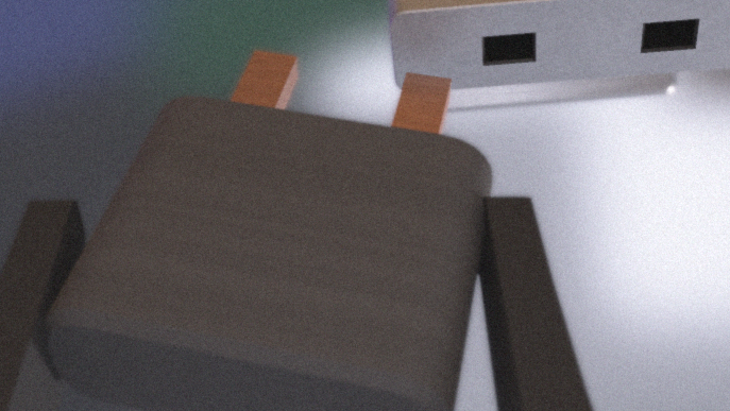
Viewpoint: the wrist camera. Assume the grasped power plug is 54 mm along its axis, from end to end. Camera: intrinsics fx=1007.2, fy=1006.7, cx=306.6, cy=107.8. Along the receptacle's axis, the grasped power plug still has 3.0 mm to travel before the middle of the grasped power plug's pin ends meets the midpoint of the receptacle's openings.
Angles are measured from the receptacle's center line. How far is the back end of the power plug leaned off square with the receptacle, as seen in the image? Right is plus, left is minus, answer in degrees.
-12°

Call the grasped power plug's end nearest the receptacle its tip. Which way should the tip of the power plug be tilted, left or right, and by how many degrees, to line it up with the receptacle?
Left, 12 degrees

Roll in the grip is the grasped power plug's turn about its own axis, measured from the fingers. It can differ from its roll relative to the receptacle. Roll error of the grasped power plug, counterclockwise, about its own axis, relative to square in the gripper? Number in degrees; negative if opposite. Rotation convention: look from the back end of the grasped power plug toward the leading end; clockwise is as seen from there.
-1

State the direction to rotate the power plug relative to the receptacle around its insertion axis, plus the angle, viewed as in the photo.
counterclockwise, 7°

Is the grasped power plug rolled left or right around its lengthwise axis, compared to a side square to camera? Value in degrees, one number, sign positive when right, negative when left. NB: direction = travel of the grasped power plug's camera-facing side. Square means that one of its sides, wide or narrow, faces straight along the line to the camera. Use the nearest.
-15

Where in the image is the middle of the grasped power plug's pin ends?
(351, 72)

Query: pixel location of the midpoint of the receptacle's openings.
(588, 42)

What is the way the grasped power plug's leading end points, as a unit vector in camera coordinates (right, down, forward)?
[0.25, -0.64, 0.73]

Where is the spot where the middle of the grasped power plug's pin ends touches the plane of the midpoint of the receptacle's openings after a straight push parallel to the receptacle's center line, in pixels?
(352, 60)
